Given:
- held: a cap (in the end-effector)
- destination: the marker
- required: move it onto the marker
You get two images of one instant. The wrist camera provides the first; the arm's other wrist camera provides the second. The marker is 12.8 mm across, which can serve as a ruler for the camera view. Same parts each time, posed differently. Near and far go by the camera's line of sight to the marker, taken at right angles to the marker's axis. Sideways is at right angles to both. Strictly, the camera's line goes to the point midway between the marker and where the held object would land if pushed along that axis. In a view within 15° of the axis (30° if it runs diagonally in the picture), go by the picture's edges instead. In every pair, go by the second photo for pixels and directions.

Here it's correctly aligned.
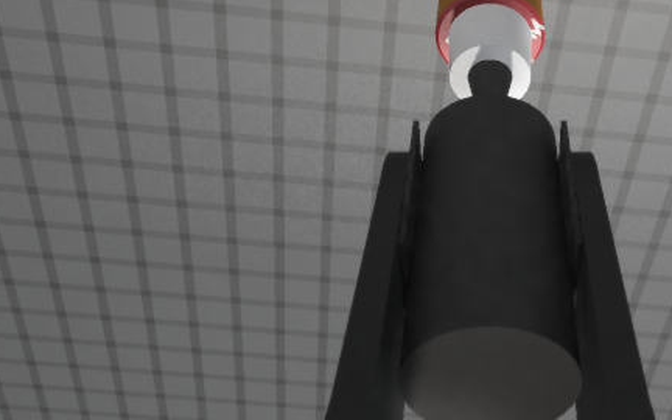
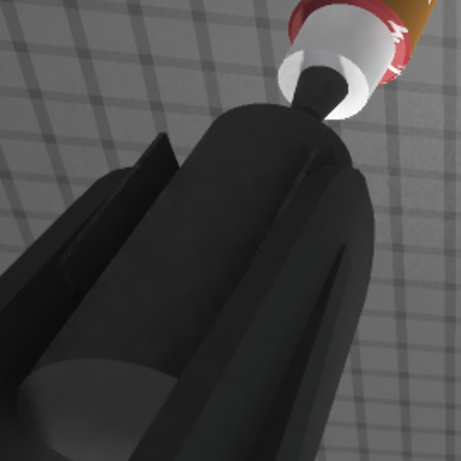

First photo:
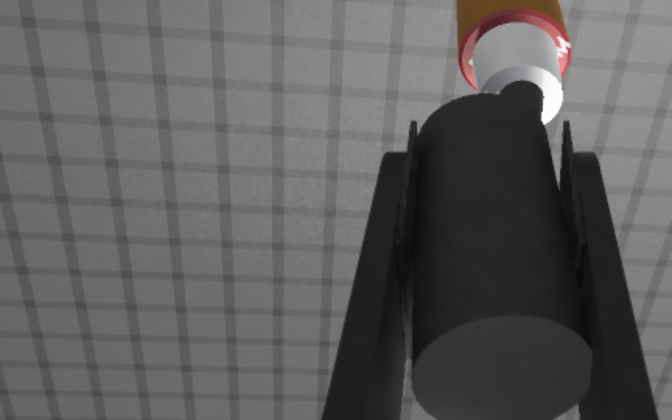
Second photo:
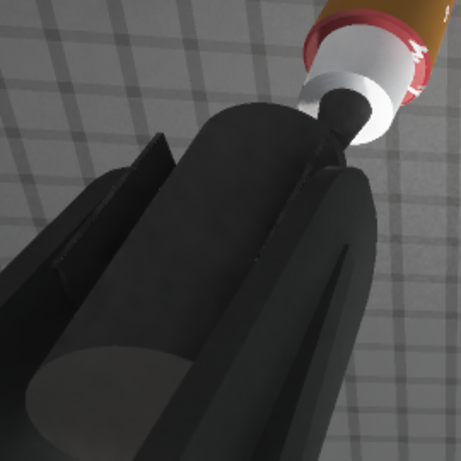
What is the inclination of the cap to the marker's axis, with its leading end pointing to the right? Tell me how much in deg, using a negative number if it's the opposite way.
0
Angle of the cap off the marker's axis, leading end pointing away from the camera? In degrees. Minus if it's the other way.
1
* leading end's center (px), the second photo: [272, 158]
